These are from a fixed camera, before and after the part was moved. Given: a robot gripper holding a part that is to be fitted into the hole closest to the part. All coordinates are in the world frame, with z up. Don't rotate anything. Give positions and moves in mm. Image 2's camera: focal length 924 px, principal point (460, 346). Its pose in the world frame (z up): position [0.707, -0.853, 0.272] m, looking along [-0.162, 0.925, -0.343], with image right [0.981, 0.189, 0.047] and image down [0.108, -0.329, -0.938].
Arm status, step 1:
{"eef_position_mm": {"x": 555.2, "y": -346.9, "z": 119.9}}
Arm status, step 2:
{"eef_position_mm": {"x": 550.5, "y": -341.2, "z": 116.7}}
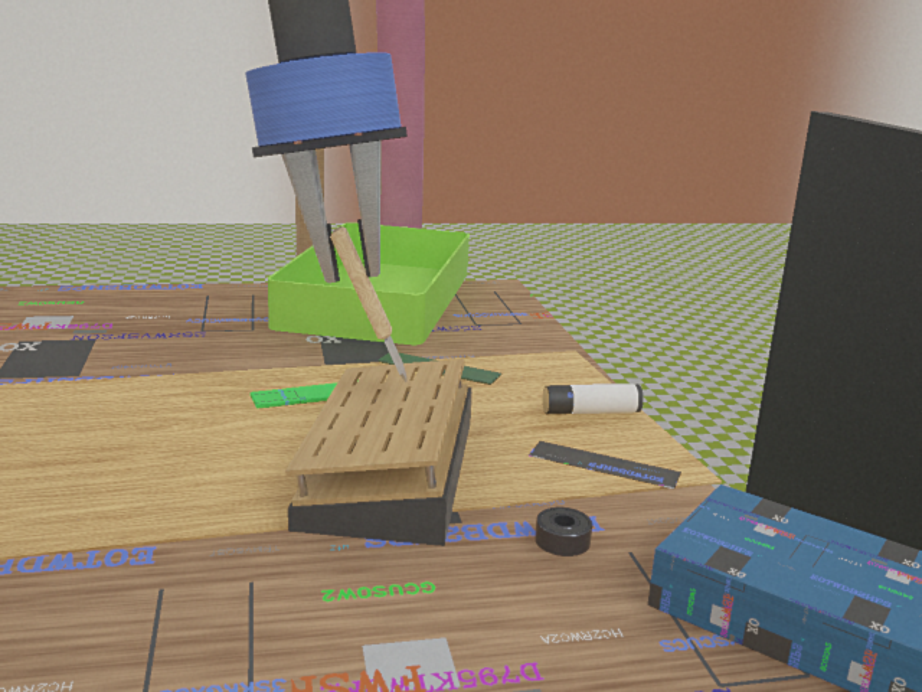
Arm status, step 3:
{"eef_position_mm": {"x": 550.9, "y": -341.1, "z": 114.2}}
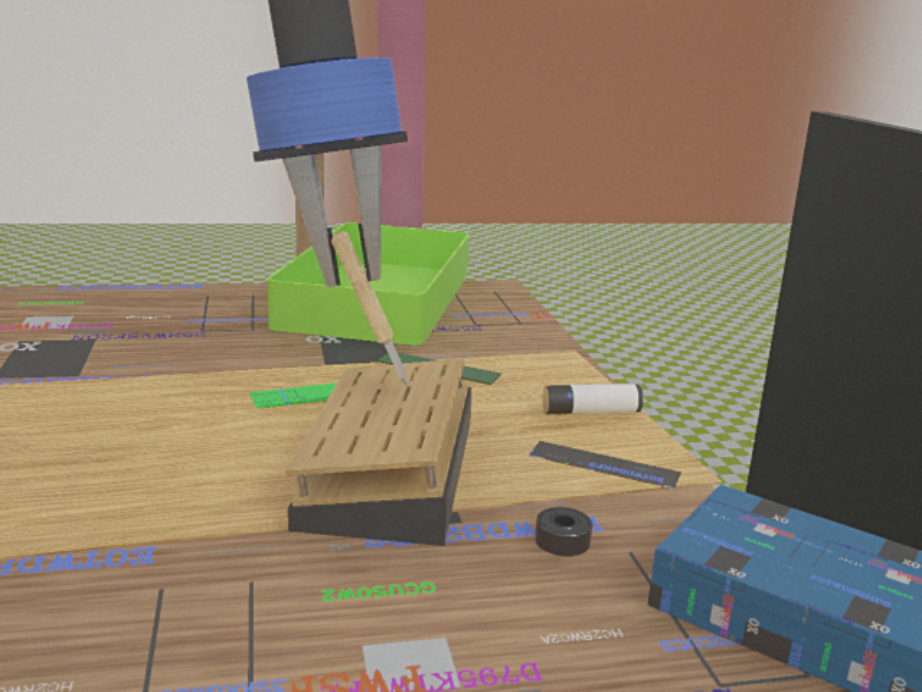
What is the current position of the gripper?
{"x": 550.9, "y": -341.1, "z": 114.2}
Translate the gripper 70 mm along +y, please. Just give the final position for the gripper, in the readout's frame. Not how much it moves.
{"x": 550.9, "y": -271.1, "z": 114.2}
